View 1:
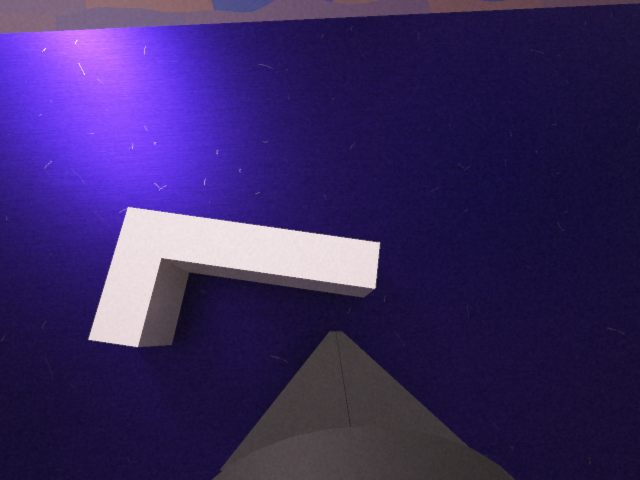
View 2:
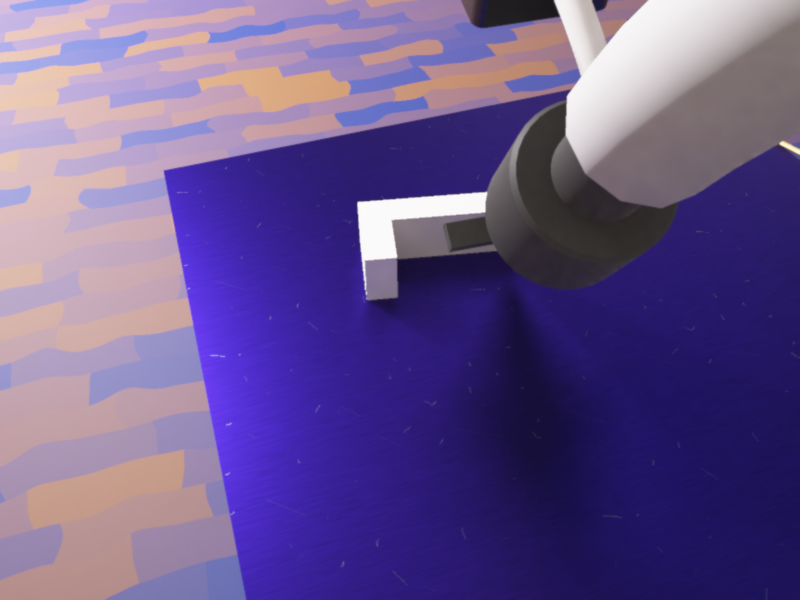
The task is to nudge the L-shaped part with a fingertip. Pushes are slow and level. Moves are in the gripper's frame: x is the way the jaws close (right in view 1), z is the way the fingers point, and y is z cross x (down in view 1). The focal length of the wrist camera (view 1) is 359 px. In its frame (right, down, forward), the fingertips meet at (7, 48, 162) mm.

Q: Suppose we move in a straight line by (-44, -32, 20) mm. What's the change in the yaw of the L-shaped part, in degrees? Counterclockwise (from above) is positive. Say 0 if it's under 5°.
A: 14
